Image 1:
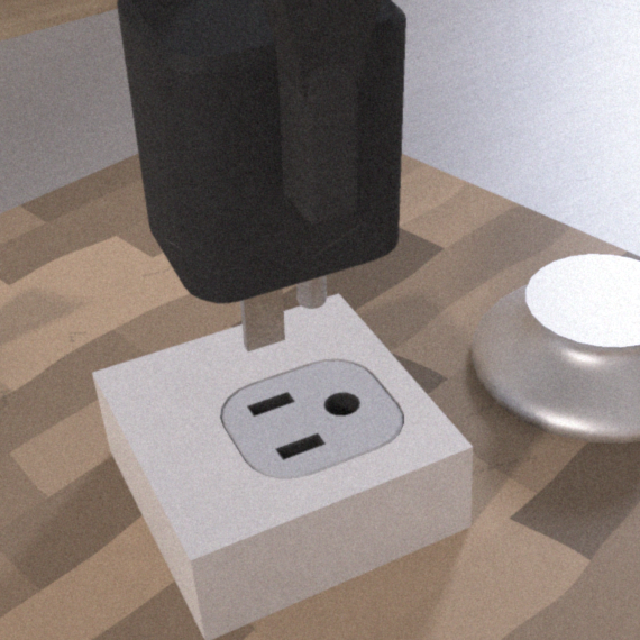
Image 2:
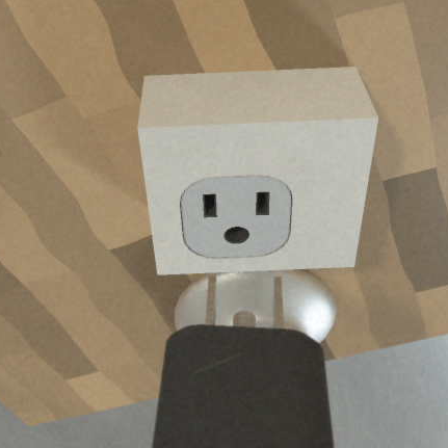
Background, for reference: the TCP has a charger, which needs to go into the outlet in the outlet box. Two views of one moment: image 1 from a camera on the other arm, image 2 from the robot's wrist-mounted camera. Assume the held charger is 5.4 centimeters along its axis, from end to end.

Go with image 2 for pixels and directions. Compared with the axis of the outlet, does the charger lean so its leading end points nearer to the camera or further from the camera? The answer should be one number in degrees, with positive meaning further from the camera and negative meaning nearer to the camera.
0
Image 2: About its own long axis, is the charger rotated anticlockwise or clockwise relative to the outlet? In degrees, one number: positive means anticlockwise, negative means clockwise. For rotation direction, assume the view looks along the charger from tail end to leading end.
-1
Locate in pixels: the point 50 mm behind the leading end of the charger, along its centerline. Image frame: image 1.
(263, 28)
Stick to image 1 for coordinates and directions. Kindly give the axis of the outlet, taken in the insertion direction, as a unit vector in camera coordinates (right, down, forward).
[0.00, 0.80, 0.60]
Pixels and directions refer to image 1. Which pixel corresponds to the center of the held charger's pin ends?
(278, 311)
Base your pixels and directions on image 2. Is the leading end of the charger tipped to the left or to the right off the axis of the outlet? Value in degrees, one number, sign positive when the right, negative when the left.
5
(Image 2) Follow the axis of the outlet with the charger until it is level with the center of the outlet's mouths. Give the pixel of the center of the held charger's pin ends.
(236, 207)
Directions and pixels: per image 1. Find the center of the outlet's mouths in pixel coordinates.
(312, 415)
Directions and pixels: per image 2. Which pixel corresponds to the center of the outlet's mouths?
(236, 219)
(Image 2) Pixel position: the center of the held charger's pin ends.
(244, 298)
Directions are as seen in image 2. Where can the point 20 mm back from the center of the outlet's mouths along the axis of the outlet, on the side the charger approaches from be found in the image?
(242, 293)
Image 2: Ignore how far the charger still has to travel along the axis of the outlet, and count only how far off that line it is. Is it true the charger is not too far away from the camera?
Yes
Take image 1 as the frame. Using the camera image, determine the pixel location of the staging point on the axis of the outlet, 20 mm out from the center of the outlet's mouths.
(304, 324)
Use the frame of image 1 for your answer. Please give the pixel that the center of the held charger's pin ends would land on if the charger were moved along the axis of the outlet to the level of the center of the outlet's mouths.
(290, 422)
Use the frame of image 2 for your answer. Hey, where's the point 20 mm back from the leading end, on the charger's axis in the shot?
(243, 404)
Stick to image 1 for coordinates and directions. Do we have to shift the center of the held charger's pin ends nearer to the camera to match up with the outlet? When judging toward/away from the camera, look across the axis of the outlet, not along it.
no
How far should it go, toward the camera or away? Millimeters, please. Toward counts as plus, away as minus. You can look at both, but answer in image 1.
-1.4 mm
